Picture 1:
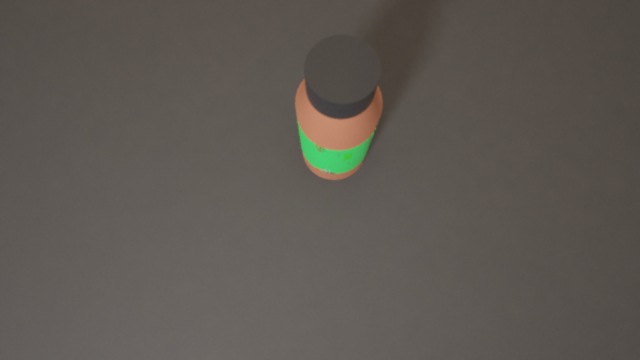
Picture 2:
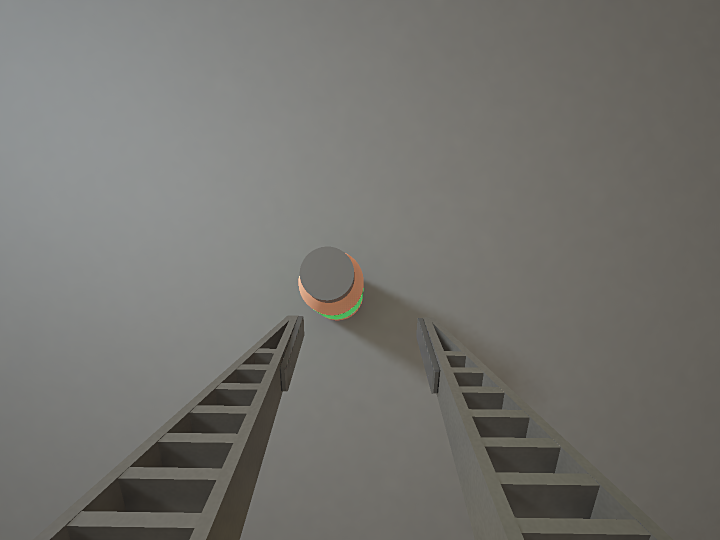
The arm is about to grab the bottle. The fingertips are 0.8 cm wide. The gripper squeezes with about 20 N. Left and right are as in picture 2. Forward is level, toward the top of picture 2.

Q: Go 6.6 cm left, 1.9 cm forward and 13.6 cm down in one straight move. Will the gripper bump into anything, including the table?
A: Yes
